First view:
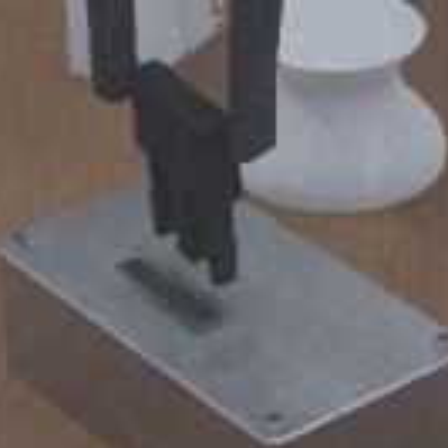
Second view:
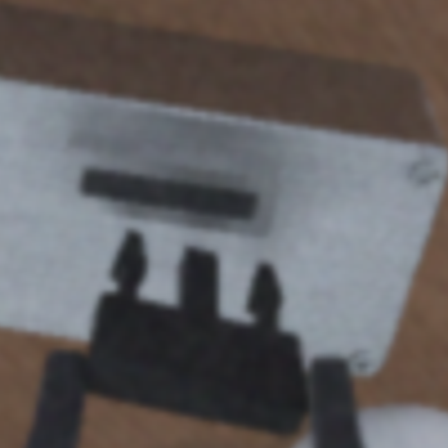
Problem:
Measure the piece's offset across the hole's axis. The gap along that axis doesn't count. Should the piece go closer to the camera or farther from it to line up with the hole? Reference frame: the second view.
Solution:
Closer
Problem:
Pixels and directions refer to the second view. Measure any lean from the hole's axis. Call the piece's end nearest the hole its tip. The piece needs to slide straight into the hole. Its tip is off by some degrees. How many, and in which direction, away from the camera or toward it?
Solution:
3 degrees, away from the camera.
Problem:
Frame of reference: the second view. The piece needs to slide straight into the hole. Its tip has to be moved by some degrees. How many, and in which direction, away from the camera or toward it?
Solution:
3 degrees, toward the camera.
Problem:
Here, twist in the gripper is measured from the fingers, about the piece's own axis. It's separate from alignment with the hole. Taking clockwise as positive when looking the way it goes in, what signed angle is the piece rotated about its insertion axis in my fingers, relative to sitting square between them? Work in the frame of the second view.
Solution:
15°
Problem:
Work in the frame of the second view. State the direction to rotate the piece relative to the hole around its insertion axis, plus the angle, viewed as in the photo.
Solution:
counterclockwise, 7°
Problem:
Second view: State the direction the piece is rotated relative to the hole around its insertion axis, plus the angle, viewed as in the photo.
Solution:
clockwise, 7°
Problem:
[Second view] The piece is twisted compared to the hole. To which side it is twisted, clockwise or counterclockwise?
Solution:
Clockwise
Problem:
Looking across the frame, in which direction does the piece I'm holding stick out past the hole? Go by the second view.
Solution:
To the right.
